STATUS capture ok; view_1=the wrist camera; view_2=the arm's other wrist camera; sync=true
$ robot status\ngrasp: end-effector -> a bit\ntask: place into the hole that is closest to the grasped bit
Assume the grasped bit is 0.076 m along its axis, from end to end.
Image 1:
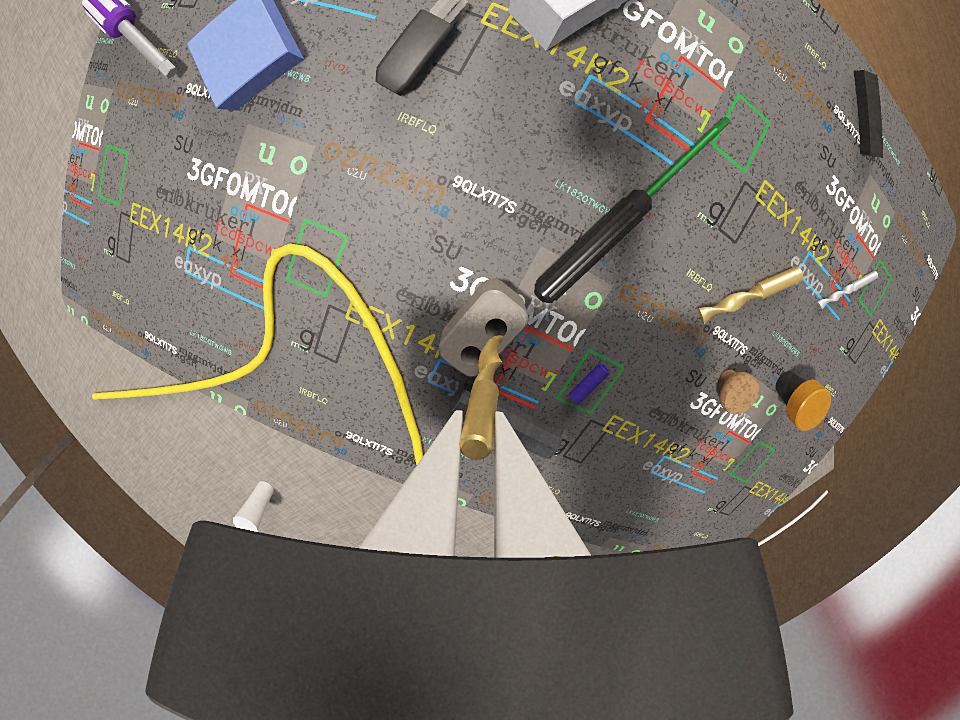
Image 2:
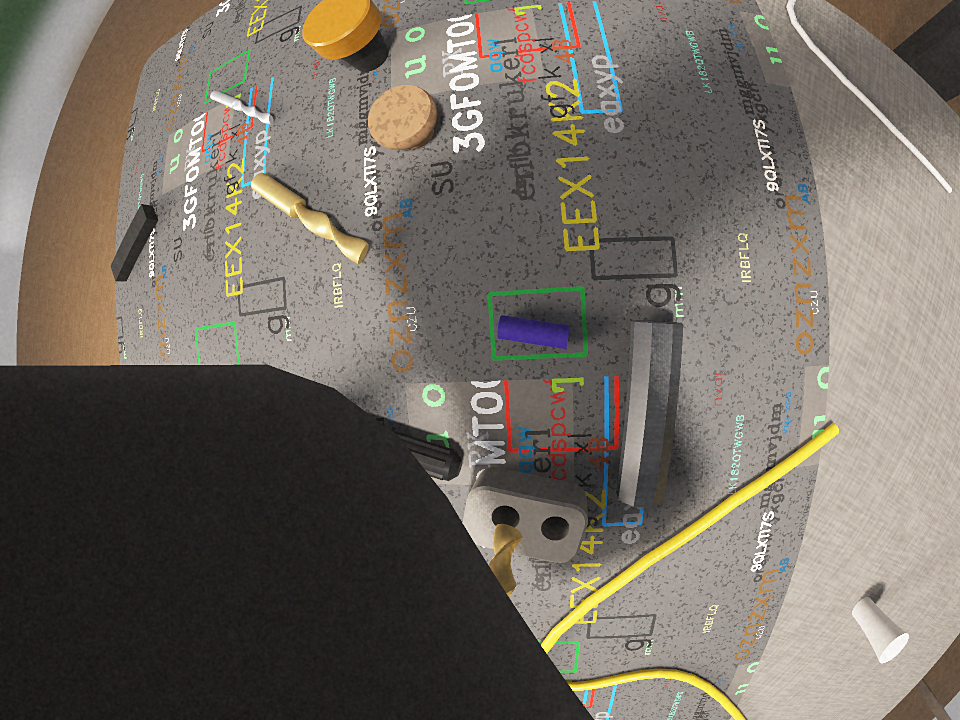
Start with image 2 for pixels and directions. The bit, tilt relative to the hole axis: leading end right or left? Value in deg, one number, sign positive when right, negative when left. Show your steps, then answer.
Leading end at [509, 530]
20 mm back along its center line: [502, 567]
If it were straight, that would be at [499, 563]
The difference has a component of 4.0 px right
At about 3.28 px/mm, that's 4.0 / 3.28 = 1.2 mm
Its tail end leans asin(1.2 / 20) = 3° that way, so its leading end points left
=> -3
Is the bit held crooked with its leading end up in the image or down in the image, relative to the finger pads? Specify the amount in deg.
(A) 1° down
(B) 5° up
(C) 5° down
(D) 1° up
B
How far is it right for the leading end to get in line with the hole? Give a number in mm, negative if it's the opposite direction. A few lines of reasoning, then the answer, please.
Leading end at [509, 530], hole at [505, 518]
Gap along the axis ≈ 9.4 mm
Pushed straight in, it lands at [512, 518]
Its miss has a component of 7.1 px right
Scale that way ≈ 2.71 px/mm
Offset = 7.1 / 2.71 = 2.6 mm
=> -2.6
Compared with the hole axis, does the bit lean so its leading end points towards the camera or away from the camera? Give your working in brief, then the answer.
Leading end at [509, 530]
20 mm back along its center line: [502, 567]
If it were straight, that would be at [499, 563]
The difference has a component of 3.3 px away from the camera
At about 2.55 px/mm, that's 3.3 / 2.55 = 1.3 mm
Its tail end leans asin(1.3 / 20) = 4° that way, so its leading end points towards the camera
=> Towards
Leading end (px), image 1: [493, 341]
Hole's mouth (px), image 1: [496, 328]
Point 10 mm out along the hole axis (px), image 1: [496, 337]
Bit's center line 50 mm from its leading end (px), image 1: [483, 401]
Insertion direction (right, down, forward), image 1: [0.02, -0.47, 0.88]
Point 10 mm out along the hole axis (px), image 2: [501, 531]
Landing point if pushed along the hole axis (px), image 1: [493, 333]
